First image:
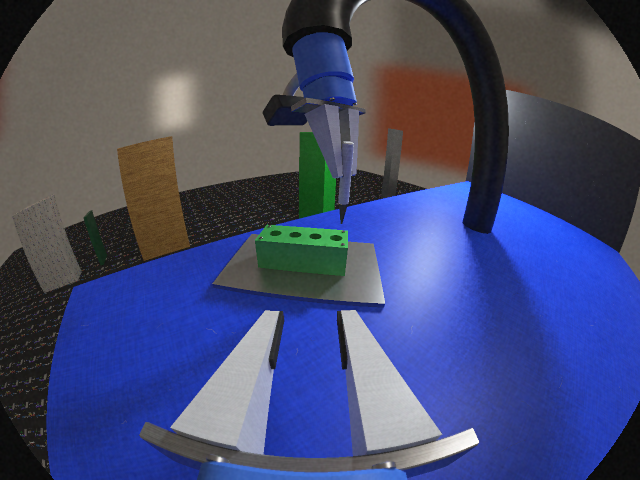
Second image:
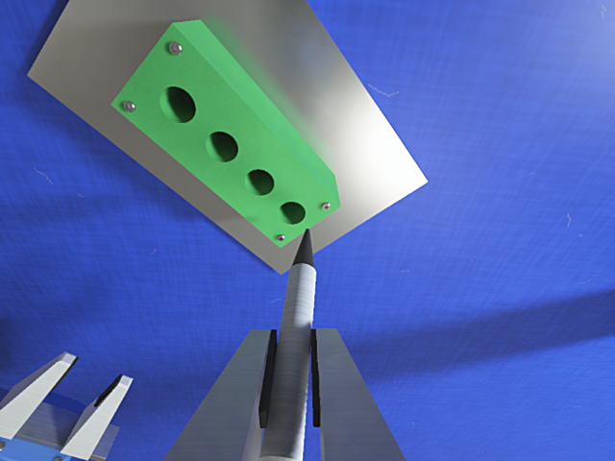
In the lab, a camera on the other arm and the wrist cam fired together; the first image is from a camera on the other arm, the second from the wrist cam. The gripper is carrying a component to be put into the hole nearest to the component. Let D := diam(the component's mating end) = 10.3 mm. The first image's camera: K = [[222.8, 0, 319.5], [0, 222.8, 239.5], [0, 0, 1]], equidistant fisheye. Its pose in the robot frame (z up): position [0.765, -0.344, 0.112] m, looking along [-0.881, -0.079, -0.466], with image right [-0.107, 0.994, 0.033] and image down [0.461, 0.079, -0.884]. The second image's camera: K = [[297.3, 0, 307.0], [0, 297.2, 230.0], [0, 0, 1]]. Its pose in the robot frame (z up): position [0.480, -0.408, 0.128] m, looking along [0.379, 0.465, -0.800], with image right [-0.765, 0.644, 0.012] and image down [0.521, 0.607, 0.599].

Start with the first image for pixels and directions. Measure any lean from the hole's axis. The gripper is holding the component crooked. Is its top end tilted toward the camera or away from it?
toward
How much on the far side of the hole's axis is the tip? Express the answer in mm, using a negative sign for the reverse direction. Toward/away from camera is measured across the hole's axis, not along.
6.4
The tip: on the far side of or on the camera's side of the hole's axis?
Far side
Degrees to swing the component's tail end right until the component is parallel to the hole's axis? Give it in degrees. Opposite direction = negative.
-1
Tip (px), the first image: (341, 223)
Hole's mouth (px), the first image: (336, 237)
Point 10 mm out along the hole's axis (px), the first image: (336, 229)
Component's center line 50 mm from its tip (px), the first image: (345, 181)
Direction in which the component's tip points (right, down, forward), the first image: [-0.03, 0.82, 0.57]
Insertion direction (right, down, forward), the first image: [-0.03, 0.88, 0.47]
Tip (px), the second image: (307, 230)
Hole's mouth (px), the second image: (291, 213)
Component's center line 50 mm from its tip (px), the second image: (296, 322)
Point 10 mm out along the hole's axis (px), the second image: (291, 224)
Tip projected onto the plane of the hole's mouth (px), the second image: (307, 212)
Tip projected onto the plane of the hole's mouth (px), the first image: (340, 235)
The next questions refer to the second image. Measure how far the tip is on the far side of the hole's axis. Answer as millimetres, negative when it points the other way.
-0.7
